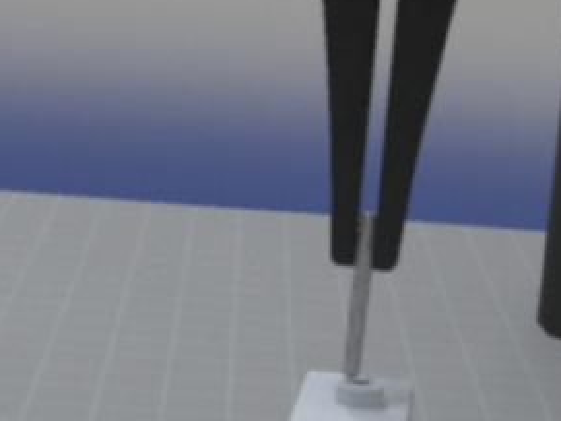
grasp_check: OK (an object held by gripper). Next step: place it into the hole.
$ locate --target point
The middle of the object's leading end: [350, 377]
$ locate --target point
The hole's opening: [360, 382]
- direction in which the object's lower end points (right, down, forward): [-0.11, 0.97, 0.21]
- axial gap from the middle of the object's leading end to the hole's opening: 1.1 mm
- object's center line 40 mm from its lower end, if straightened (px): [363, 239]
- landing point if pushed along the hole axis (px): [349, 381]
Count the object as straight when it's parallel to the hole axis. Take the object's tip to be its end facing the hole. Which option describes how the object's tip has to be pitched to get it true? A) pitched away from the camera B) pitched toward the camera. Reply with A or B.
A
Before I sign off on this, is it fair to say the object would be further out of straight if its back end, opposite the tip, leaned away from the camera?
Yes
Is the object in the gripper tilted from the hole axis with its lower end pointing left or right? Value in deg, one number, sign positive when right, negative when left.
-1
